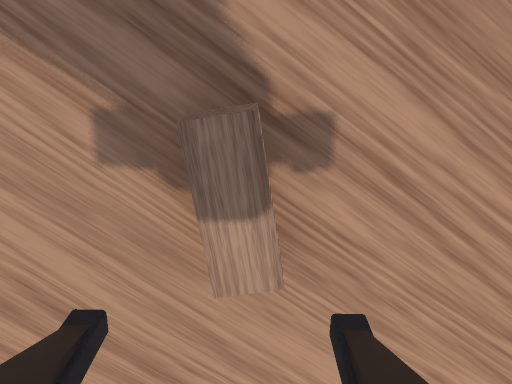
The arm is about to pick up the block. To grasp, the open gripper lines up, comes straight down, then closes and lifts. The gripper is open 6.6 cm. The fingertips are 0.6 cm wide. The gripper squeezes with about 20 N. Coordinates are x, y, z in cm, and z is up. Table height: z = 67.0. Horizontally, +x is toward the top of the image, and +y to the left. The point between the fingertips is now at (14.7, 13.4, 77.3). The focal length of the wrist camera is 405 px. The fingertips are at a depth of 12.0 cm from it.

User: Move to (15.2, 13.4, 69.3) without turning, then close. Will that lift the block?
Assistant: Yes
